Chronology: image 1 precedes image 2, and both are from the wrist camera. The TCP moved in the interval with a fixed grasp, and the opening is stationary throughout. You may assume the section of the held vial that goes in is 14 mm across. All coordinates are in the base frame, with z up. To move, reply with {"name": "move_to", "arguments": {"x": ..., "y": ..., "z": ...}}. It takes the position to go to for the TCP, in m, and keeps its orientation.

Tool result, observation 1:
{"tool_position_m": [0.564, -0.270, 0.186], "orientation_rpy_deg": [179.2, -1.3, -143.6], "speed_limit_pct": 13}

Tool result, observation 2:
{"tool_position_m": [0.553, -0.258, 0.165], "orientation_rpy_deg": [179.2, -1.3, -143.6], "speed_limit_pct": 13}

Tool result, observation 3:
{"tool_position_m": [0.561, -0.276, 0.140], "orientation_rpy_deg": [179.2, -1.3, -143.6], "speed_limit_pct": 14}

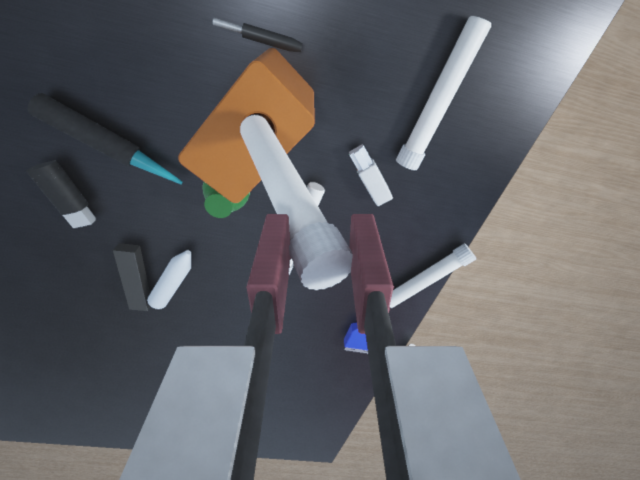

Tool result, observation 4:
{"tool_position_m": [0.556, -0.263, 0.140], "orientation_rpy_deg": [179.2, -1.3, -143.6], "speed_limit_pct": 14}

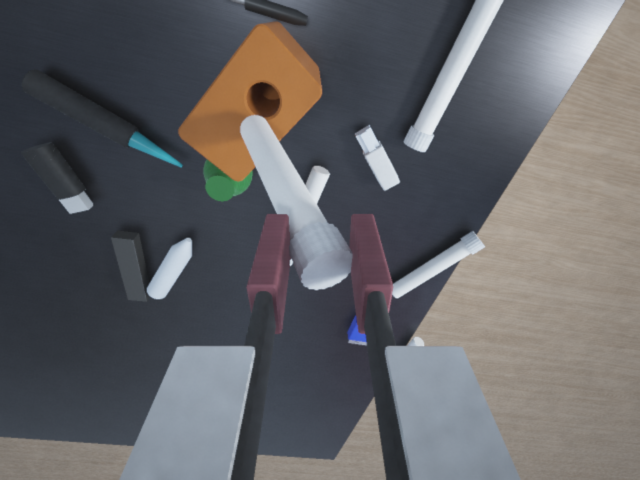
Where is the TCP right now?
[0.556, -0.263, 0.140]

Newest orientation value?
[179.2, -1.3, -143.6]

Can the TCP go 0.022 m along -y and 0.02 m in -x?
{"name": "move_to", "arguments": {"x": 0.536, "y": -0.285, "z": 0.140}}

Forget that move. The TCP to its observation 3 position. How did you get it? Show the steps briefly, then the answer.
Now at [0.556, -0.263, 0.140]
Move by [0.005, -0.013, 0.000]
x: 0.556 + 0.005 = 0.561
y: -0.263 - 0.013 = -0.276
z: 0.140 + 0.000 = 0.140
=> {"name": "move_to", "arguments": {"x": 0.561, "y": -0.276, "z": 0.140}}
